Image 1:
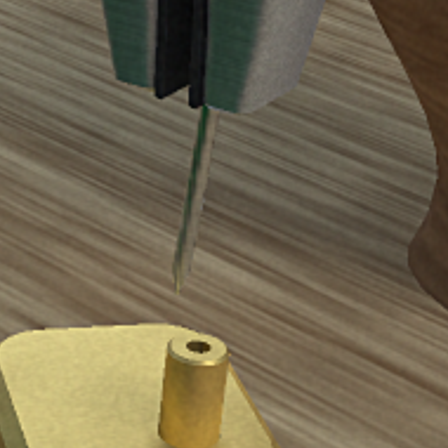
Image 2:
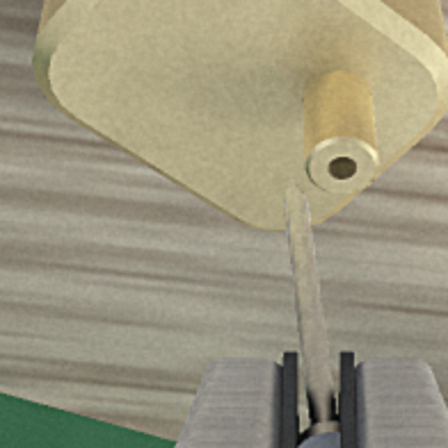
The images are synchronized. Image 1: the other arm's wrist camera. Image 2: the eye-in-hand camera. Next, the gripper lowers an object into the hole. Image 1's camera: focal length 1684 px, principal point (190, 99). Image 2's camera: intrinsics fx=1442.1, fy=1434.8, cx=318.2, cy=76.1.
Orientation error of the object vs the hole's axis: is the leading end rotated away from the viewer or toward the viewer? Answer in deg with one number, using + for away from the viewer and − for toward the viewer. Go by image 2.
+1
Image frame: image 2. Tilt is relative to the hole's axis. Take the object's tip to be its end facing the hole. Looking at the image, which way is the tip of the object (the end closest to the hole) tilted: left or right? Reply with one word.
left
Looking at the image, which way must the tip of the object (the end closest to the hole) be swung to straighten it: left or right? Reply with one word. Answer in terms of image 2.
right
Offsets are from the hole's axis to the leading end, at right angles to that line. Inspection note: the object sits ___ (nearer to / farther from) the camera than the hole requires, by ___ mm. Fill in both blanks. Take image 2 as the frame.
Nearer to, 2.3 mm
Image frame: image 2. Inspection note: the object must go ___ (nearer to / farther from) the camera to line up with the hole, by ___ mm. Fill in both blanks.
Farther from, 2.3 mm
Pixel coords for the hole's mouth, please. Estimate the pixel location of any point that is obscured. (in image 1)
(198, 346)
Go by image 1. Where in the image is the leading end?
(176, 293)
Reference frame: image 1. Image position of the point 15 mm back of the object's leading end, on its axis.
(198, 172)
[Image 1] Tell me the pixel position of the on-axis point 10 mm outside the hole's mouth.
(207, 265)
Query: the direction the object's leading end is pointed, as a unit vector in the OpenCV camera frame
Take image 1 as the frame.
[-0.16, 0.92, 0.36]
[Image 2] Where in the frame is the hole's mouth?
(342, 168)
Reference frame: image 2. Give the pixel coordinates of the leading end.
(292, 179)
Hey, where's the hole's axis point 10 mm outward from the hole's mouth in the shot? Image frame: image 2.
(347, 239)
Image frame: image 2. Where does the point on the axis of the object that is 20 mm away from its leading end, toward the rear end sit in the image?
(312, 334)
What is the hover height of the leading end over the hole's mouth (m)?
0.0041 m
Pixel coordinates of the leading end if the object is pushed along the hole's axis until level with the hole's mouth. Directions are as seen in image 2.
(292, 151)
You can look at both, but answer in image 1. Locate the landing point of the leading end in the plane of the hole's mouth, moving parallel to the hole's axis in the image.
(173, 325)
